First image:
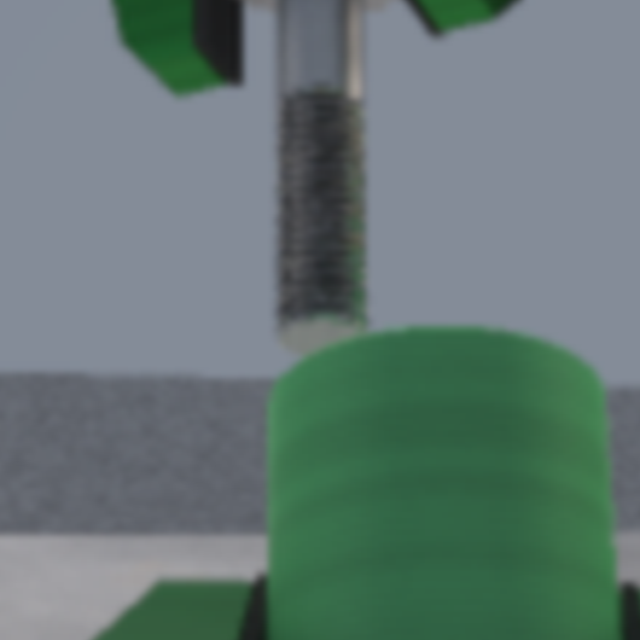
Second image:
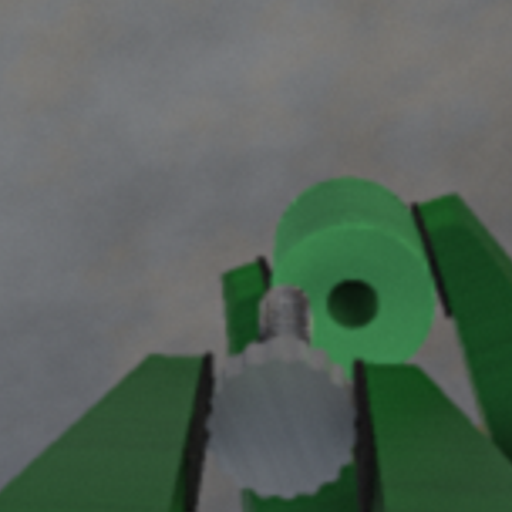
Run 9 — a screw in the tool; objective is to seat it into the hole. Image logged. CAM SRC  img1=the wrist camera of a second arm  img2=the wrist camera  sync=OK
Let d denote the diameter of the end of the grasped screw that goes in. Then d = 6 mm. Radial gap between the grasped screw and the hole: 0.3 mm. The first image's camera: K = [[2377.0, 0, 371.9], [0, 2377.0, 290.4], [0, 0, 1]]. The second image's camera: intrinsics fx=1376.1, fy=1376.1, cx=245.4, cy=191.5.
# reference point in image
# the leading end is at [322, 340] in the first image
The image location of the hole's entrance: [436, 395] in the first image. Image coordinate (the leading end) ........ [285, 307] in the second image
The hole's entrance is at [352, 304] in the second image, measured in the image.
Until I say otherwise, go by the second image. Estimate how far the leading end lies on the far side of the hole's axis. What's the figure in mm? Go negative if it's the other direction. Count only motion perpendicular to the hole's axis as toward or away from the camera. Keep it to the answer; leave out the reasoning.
-2.1
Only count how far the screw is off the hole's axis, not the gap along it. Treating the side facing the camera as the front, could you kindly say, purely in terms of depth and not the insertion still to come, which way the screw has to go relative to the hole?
Toward the back
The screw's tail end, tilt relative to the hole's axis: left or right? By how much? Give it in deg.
0 deg
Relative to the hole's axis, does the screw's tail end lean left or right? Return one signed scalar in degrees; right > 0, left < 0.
0
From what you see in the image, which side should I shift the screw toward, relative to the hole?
The right
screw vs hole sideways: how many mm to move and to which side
8.0 mm, right
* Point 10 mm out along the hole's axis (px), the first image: [432, 249]
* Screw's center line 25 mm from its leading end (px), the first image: [320, 8]
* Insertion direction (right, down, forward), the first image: [0.02, 0.89, -0.45]
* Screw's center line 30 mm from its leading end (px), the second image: [282, 412]
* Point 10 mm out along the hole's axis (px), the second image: [355, 333]
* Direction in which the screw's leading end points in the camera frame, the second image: [0.04, -0.26, 0.97]
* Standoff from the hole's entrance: 6.0 mm
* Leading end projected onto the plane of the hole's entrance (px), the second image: [286, 290]
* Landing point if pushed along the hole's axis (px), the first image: [323, 427]
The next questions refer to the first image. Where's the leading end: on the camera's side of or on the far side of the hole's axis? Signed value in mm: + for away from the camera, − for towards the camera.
4.4
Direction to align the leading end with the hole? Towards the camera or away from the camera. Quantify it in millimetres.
Towards, 4.4 mm
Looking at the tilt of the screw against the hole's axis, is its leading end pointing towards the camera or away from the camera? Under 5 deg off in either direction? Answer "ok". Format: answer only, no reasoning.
ok
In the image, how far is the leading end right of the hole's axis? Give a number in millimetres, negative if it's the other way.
-7.0
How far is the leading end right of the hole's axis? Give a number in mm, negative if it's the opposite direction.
-7.0
